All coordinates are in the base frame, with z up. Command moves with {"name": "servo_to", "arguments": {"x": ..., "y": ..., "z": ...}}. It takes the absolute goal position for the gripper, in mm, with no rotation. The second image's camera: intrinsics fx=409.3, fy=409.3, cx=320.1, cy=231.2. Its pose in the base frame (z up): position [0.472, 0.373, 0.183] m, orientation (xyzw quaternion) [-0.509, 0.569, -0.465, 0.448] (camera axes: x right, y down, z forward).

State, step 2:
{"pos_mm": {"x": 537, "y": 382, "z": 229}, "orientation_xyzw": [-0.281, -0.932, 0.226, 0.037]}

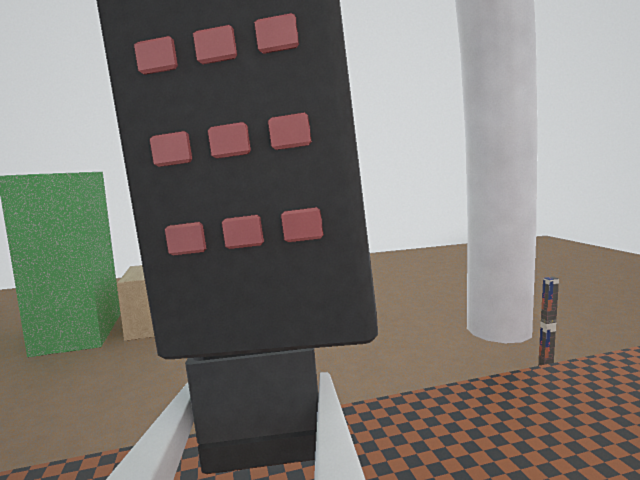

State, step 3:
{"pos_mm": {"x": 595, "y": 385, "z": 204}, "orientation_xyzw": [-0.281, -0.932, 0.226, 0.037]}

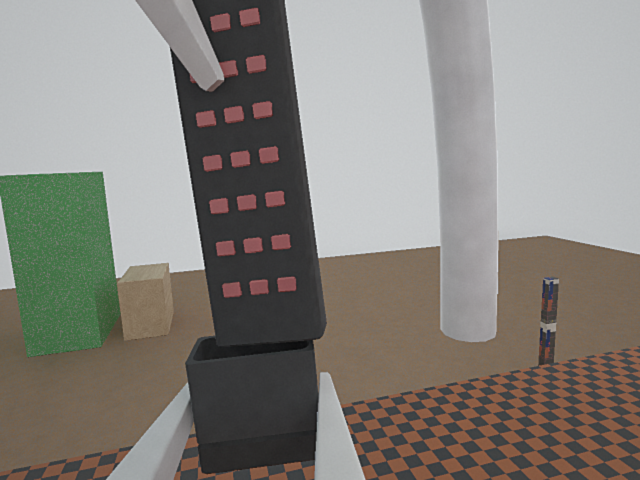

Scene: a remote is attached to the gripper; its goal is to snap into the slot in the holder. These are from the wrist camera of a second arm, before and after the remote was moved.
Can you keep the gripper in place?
{"name": "servo_to", "arguments": {"x": 595, "y": 385, "z": 204}}
